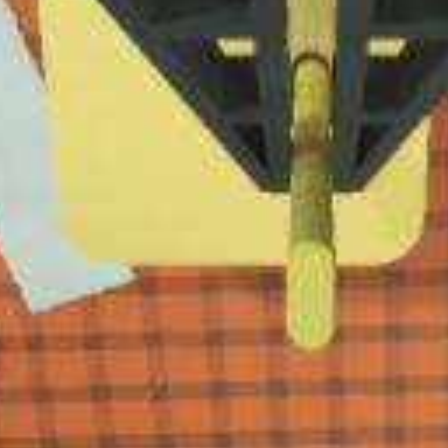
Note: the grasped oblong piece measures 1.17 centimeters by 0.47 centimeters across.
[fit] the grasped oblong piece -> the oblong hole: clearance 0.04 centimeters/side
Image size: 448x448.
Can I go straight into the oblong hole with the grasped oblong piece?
Yes. It's lined up and straight, so push it straight in.
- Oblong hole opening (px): [311, 94]
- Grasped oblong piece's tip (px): [311, 96]
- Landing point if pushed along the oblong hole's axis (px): [311, 96]
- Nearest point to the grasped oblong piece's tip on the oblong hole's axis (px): [311, 94]
